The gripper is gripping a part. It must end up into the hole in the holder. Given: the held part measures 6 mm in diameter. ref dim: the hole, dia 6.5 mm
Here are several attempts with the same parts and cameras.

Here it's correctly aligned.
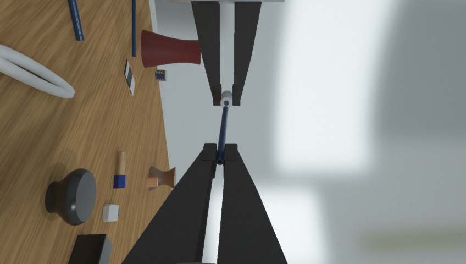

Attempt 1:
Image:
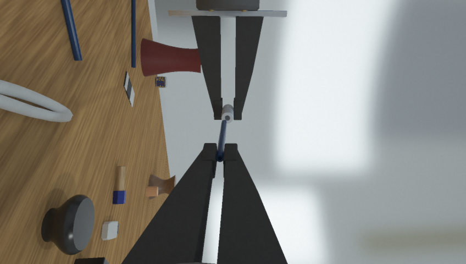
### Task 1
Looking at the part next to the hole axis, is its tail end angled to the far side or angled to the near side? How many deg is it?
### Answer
Near side, 9.9 deg
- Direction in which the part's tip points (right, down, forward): [-0.01, -0.29, 0.96]
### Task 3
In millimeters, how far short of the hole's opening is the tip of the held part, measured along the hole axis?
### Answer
Can't tell exactly at this size: probably 0 to 23 mm. A closer look would help.

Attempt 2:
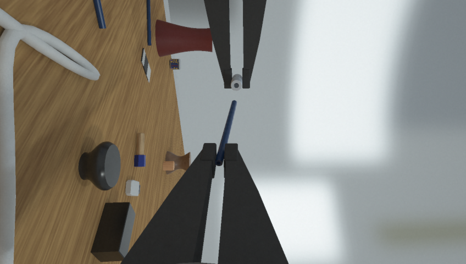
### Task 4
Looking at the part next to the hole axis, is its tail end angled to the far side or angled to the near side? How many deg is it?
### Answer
Far side, 2.8 deg
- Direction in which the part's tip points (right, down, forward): [0.11, -0.51, 0.85]
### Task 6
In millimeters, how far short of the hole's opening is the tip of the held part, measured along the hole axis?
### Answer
Can't tell exactly at this size: probably 30 to 63 mm. A closer look would help.

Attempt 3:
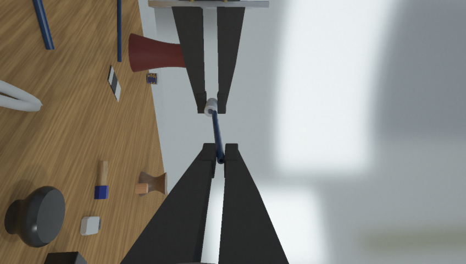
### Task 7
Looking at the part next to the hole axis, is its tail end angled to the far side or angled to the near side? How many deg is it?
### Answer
Near side, 4.6 deg
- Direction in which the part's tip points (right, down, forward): [-0.12, -0.40, 0.91]
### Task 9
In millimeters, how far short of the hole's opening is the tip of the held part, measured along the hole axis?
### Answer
Can't tell exactly at this size: probably 0 to 21 mm. A closer look would help.

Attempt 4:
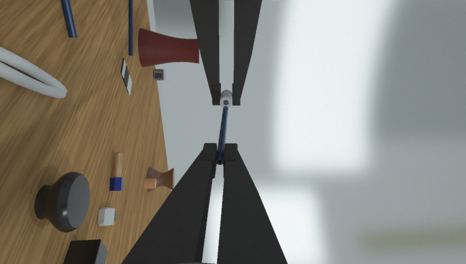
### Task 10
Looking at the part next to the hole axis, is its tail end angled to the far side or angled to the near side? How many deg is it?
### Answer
0.0 deg
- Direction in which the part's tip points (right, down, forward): [0.01, -0.45, 0.89]
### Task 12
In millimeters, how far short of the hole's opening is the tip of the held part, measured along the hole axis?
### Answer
Can't tell exactly at this size: probably 0 to 25 mm. A closer look would help.
